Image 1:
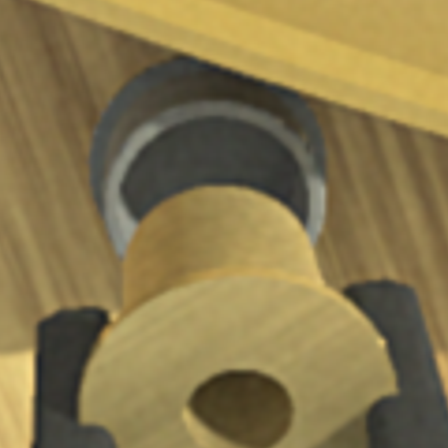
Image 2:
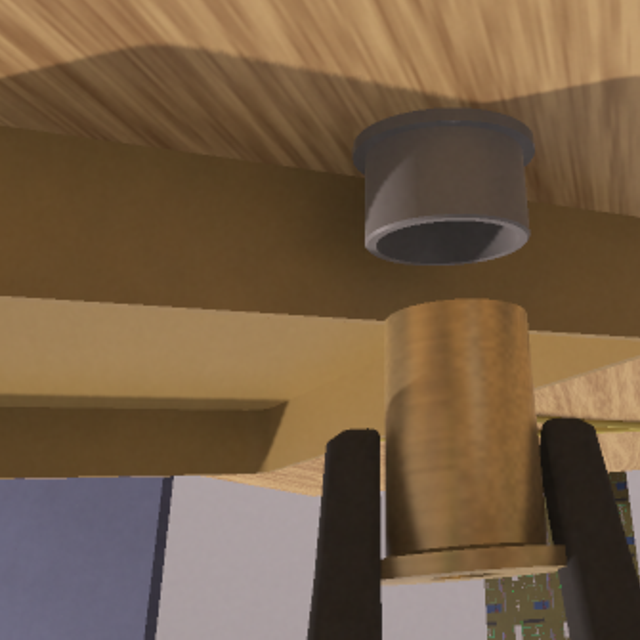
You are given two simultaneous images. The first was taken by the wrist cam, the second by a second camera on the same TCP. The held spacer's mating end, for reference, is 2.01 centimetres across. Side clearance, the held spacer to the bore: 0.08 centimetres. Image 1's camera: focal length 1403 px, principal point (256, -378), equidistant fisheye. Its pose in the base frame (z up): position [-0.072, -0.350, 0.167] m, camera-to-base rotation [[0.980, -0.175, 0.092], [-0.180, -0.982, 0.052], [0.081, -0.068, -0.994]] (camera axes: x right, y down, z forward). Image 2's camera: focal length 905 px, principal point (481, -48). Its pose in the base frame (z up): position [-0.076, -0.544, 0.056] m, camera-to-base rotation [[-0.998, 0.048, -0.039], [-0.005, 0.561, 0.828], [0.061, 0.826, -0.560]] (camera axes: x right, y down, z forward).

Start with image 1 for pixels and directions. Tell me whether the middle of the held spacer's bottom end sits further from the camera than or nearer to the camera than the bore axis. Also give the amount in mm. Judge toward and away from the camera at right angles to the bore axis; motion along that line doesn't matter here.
3 mm further

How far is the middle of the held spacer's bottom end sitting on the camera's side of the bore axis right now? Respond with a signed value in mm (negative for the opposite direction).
-3

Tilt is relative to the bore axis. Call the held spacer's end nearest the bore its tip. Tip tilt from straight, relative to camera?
2.4° toward the camera.

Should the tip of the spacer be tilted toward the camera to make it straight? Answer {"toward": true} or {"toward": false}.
{"toward": false}

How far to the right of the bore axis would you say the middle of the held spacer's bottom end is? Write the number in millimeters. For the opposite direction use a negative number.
-1
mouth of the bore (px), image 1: (214, 206)
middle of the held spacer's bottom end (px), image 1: (219, 272)
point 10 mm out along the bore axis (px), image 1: (219, 237)
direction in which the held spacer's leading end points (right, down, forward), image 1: [-0.08, 0.03, 1.00]
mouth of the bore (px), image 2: (447, 243)
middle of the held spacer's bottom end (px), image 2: (456, 319)
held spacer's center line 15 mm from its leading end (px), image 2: (461, 438)
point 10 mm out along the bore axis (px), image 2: (450, 312)
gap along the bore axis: 12 mm
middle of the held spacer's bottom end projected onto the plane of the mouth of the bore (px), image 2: (452, 236)
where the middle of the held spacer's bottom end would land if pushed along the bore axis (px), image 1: (213, 233)

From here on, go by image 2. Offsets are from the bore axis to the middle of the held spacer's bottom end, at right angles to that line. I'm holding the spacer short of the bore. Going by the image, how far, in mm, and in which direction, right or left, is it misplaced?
1 mm, right

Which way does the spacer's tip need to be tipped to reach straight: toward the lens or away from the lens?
Toward the lens, by 2.3°.

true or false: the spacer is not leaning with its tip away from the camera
false
